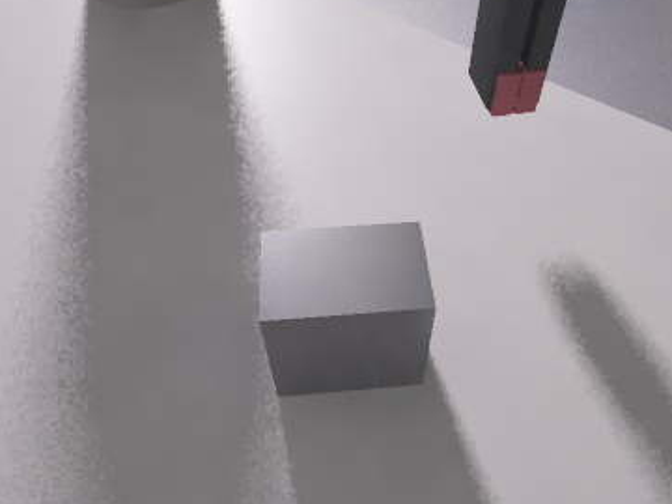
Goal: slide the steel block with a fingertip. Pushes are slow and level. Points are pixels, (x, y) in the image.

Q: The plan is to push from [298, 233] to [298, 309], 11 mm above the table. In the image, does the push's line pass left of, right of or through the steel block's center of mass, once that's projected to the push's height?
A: Left of it

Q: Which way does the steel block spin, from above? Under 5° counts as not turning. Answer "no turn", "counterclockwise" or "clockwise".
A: counterclockwise
